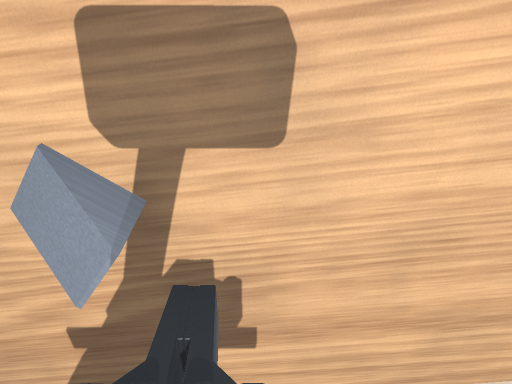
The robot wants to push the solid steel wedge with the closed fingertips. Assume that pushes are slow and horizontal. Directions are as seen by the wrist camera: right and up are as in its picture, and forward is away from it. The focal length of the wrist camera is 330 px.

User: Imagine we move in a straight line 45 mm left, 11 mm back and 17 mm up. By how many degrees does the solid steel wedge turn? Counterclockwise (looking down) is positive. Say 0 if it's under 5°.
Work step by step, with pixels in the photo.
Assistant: The push goes from (196, 306) to (68, 269).
In the photo, it goes mostly left.
The center of mass is at (82, 225). Projected to the push's height, it's at (67, 246).
The push's line passes below the center of mass.
Pushing left, below the center of mass, turns it clockwise.
Answer: -28
